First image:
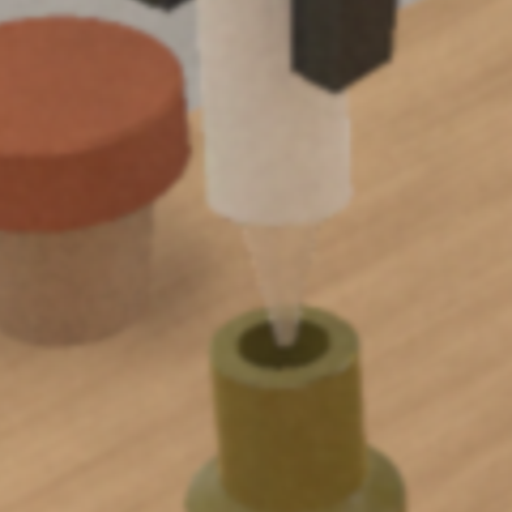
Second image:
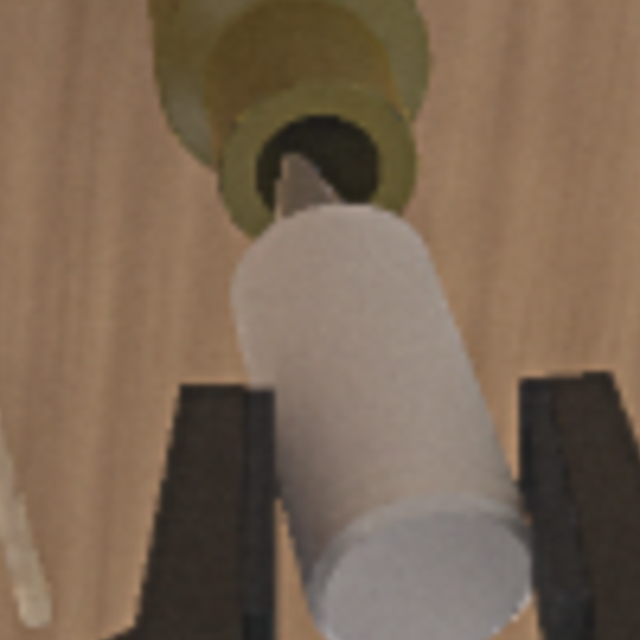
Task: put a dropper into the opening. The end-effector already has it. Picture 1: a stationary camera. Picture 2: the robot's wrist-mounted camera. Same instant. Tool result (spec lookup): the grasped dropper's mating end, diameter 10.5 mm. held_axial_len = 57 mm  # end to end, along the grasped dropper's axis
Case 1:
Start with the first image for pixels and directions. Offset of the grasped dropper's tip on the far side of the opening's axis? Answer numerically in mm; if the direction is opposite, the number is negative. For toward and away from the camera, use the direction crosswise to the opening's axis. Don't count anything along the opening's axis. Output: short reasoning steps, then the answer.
The first image: tip at (285, 342), opening at (283, 343)
The second image: tip at (293, 162), opening at (318, 172)
Let g be the gap along the axis, d the offset away from the first image's camera, and s the offset to the right in the first image
s ≈ 0.2 mm
In the first image it looks 0.2 mm out along the axis: 0.84 g + 0.54 d = 0.2
In the second image it looks -2.1 mm across the axis (right is positive): 0.53 d - 0.85 s = -2.1
Solving: g = 2.6 mm, d = -3.6 mm
=> -3.6
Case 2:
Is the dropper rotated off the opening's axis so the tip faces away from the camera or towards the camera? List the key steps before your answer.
If it were straight, the dropper would be seen about 57° from end-on
It's seen about 65° from end-on
Its back end leans 65 - 57 = 8° away from the camera, so its tip points towards the camera
=> towards
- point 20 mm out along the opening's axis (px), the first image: (273, 204)
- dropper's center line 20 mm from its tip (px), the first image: (279, 190)
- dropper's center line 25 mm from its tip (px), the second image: (344, 328)
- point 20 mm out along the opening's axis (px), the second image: (344, 278)
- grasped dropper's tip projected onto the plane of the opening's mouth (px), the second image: (290, 150)
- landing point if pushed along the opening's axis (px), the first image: (286, 359)
